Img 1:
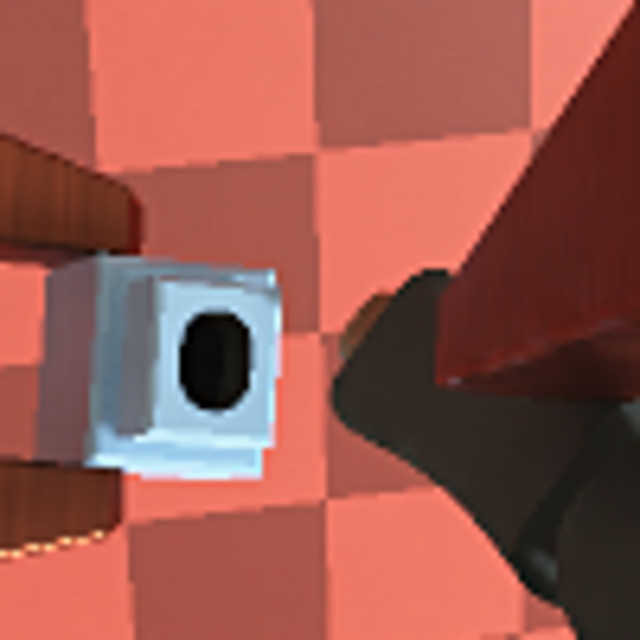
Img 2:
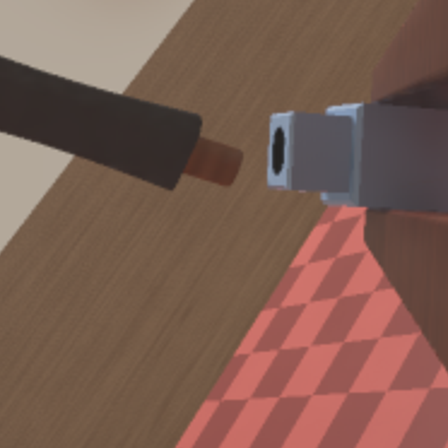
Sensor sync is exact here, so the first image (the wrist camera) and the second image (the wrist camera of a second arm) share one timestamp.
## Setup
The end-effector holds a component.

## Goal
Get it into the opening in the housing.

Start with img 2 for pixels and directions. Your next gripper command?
Swing the component's rear end 13° down in the image, pivoting on its tip. Roll it 30° counterclockwise, as seen from its rear end. Shift the component 2 mm up in the image and 8 mm toward the camera. Then slide it straight in.
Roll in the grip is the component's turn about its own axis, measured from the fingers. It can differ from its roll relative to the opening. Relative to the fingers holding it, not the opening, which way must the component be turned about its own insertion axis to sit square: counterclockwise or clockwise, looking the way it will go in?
Counterclockwise
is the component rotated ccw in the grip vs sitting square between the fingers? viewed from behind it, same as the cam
no
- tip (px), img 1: (376, 332)
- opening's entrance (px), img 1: (215, 360)
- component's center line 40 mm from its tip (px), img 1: (599, 501)
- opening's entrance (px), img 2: (278, 151)
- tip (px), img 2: (234, 168)
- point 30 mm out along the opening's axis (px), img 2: (5, 132)
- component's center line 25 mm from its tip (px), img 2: (27, 103)
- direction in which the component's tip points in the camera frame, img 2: [0.87, 0.28, 0.40]
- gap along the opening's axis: 2 mm
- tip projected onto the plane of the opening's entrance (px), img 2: (253, 169)
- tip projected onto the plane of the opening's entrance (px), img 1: (363, 334)
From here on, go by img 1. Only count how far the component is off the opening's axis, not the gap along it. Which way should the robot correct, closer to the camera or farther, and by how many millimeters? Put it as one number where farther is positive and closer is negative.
-8 mm
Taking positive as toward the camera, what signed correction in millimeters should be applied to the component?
+8 mm
